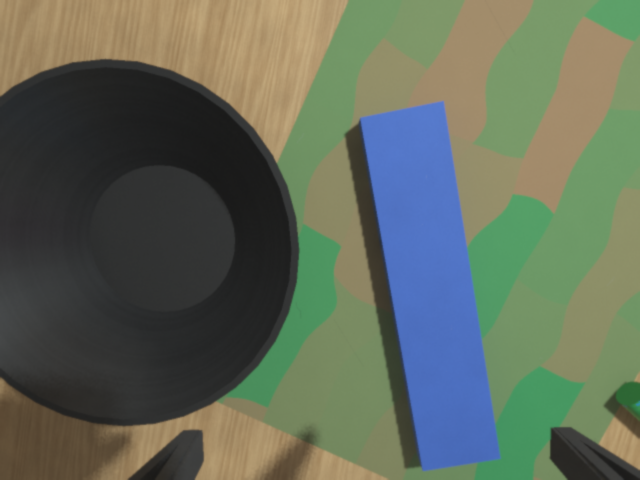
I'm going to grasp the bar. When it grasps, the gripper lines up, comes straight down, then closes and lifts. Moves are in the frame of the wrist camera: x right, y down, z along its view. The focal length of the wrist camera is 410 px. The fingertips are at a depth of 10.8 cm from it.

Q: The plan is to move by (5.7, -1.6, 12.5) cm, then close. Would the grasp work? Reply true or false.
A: true
